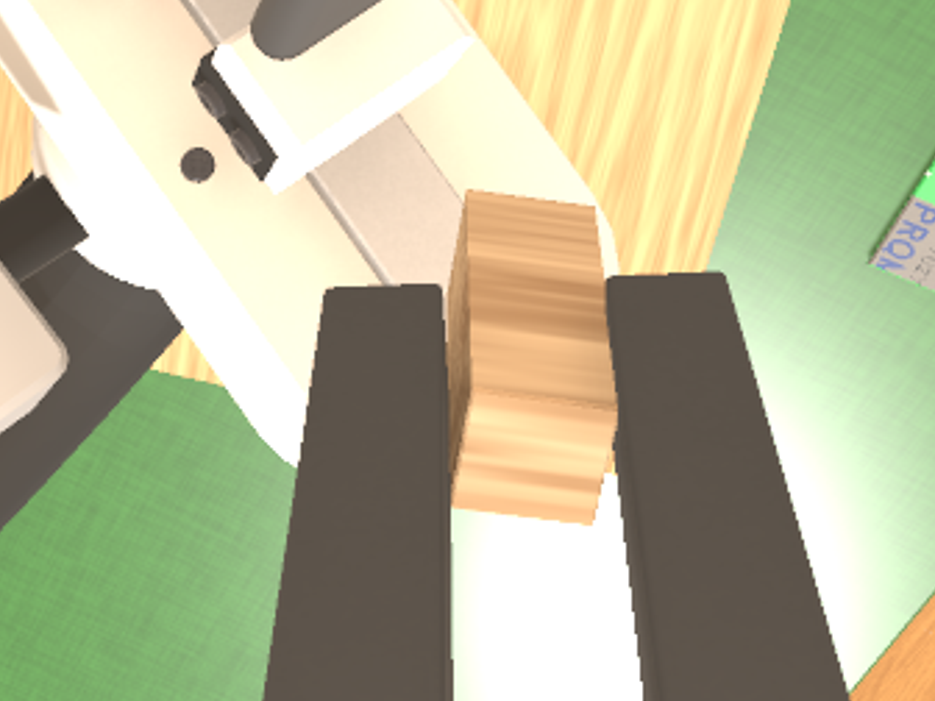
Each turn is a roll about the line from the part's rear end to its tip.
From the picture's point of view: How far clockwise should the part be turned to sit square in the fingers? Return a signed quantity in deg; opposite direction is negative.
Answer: -12
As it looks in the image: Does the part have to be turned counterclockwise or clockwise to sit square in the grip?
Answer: counterclockwise
